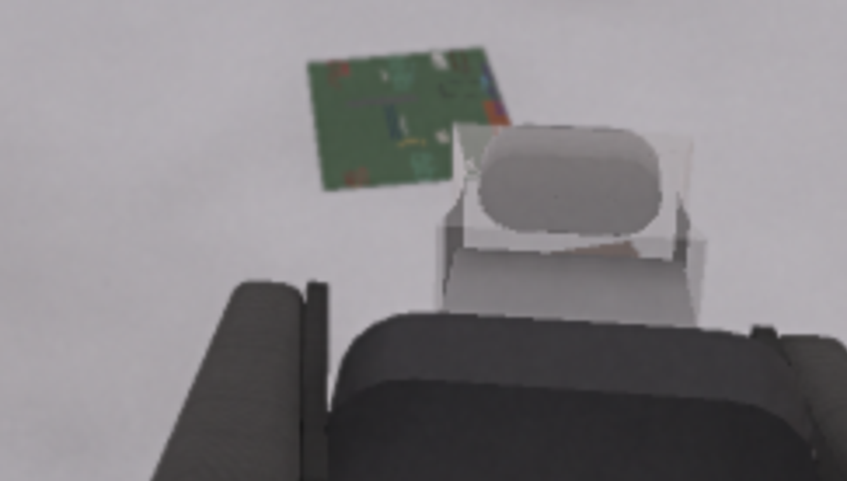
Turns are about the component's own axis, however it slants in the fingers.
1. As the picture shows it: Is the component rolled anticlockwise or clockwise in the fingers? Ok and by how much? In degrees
anticlockwise, 6°
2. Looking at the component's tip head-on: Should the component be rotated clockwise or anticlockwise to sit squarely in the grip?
anticlockwise
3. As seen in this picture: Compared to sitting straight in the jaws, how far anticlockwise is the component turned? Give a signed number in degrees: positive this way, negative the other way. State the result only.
6
